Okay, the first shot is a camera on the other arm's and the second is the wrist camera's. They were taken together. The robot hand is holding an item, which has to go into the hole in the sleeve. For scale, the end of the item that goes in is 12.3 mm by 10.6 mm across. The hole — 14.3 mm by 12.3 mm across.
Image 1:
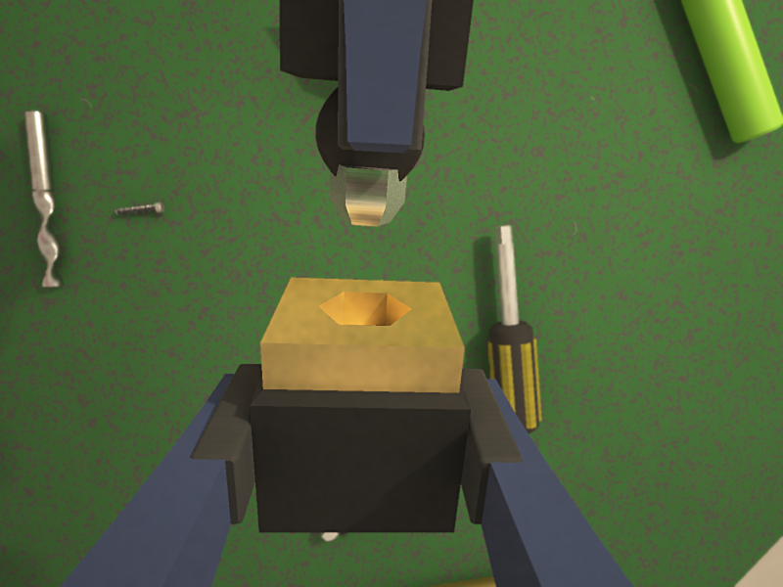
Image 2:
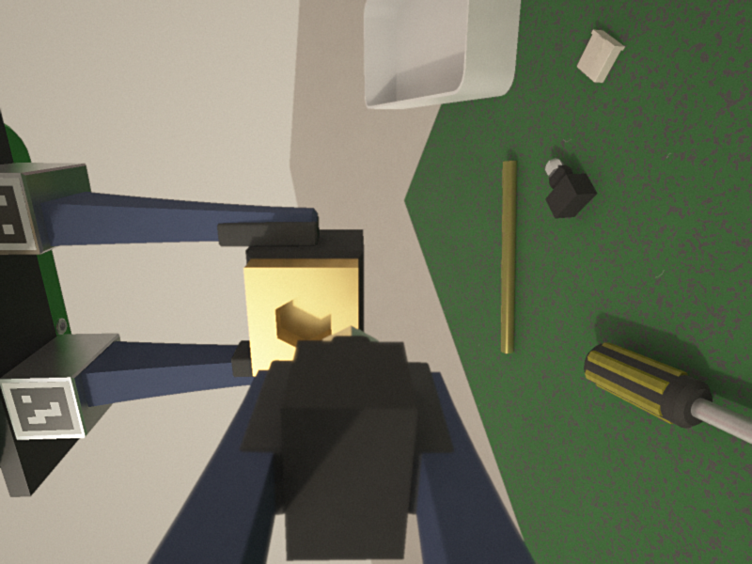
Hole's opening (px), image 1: x=365, y=307
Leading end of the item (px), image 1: x=365, y=220
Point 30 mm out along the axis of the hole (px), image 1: x=372, y=94
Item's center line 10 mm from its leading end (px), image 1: x=369, y=157
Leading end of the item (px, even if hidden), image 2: x=350, y=344
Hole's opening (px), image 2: x=303, y=323
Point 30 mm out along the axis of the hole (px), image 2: x=282, y=402
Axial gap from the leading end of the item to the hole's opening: 11.0 mm
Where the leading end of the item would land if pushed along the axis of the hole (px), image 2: x=351, y=322
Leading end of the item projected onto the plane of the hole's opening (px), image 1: x=363, y=282
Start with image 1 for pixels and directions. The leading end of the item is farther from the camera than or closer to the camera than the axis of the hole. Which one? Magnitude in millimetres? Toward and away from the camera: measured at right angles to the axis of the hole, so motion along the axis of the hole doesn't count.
10.6 mm farther
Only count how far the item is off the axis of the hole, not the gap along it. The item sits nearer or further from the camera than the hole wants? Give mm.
Further, 10.6 mm.
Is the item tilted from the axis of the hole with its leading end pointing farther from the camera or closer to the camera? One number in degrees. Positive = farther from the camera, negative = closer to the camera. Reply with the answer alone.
0
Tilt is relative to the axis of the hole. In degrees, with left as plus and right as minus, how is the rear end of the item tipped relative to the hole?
-2°
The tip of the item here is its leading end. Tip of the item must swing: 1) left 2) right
2
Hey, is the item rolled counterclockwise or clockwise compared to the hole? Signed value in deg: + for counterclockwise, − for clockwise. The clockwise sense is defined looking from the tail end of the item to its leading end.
-2
